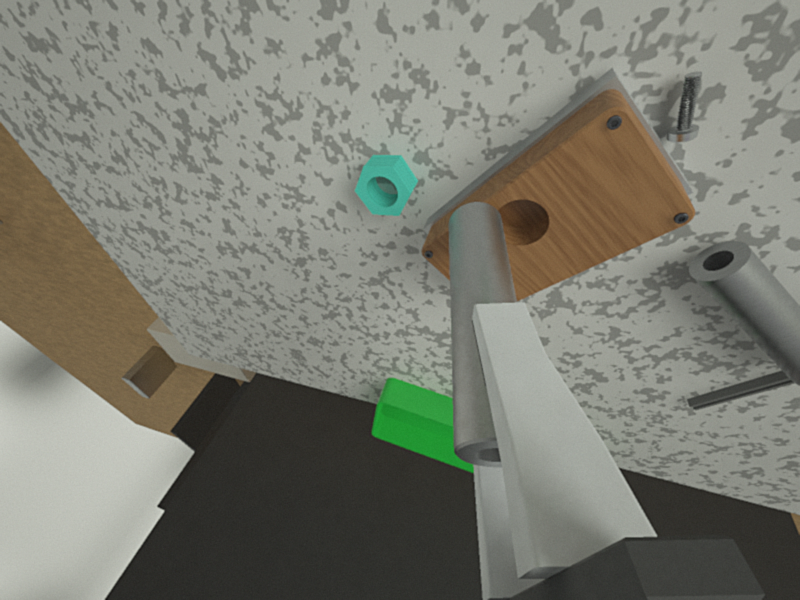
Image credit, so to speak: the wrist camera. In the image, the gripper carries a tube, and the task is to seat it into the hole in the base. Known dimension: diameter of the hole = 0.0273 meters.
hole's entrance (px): [520, 223]
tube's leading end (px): [474, 224]
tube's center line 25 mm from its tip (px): [478, 257]
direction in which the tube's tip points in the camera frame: [0.08, -0.76, 0.65]
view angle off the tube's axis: 38°
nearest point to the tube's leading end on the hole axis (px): [519, 229]
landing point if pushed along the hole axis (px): [476, 218]

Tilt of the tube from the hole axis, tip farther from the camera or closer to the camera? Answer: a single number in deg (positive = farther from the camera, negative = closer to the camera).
-4

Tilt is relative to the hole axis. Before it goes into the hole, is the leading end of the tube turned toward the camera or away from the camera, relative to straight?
toward

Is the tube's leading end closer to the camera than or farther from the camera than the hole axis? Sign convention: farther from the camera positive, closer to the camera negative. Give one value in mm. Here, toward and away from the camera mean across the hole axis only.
0

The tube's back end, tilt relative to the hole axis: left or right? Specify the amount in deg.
13° right

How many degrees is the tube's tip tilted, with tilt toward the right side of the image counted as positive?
-13°
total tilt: 13°
